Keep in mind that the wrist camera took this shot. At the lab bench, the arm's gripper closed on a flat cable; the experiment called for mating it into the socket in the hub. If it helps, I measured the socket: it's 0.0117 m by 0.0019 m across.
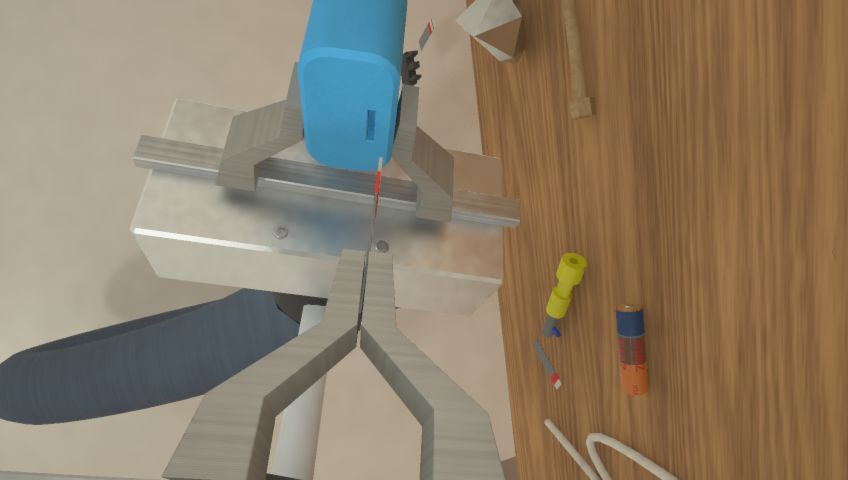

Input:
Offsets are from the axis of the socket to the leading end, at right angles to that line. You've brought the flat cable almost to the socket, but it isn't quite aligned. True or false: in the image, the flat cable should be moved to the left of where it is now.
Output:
True

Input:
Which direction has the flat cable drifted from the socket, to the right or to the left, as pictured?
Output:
It has drifted to the right.

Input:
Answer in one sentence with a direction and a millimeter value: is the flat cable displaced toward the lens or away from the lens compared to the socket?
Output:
It is displaced 4.1 mm toward the lens.
